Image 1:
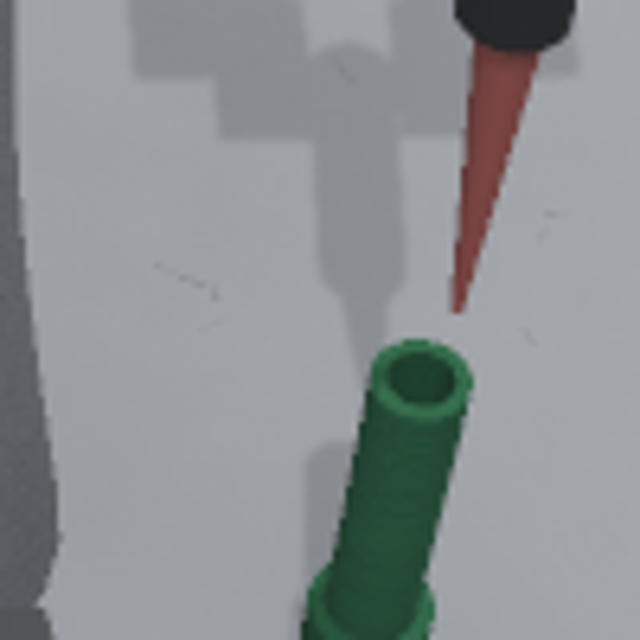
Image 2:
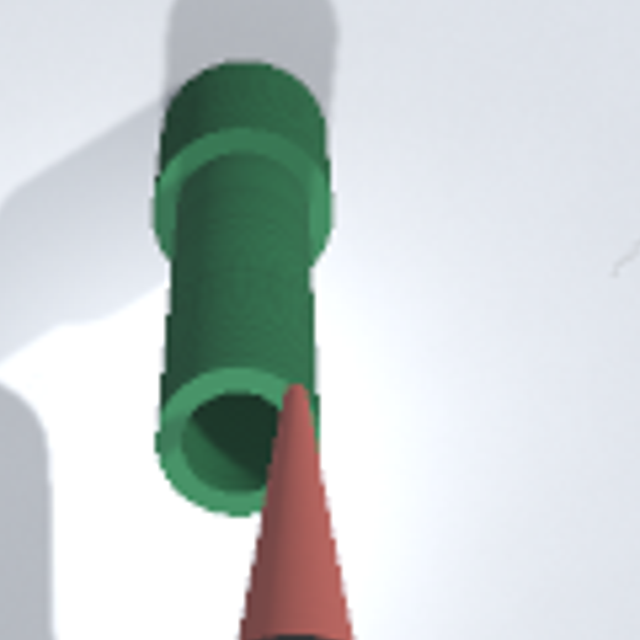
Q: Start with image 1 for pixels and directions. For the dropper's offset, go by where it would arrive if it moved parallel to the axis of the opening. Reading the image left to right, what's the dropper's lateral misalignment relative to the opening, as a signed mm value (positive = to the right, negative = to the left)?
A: +2.0 mm

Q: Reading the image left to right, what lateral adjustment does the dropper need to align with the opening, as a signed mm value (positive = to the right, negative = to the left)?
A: -2.0 mm

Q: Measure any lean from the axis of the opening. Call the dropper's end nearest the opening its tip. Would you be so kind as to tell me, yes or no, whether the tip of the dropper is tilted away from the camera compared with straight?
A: No

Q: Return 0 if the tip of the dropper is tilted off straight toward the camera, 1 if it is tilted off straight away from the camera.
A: 0

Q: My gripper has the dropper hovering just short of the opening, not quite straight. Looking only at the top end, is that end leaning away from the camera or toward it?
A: Away from the camera.

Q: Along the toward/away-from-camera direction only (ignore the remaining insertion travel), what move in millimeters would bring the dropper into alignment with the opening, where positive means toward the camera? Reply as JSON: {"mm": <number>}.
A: {"mm": 6.7}

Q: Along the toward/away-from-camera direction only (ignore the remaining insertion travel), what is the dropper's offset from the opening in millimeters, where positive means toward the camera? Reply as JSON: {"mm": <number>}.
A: {"mm": -6.7}

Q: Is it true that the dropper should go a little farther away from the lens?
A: No
